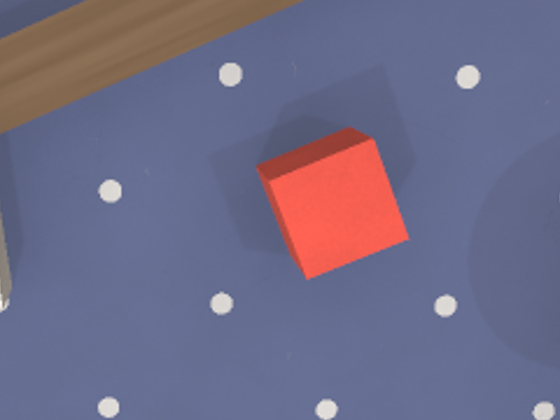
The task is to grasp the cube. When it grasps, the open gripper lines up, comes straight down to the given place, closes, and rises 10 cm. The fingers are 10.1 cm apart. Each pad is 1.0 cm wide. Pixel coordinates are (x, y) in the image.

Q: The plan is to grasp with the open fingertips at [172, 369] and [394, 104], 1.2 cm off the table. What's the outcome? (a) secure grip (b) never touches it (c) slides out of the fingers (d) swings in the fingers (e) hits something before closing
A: a
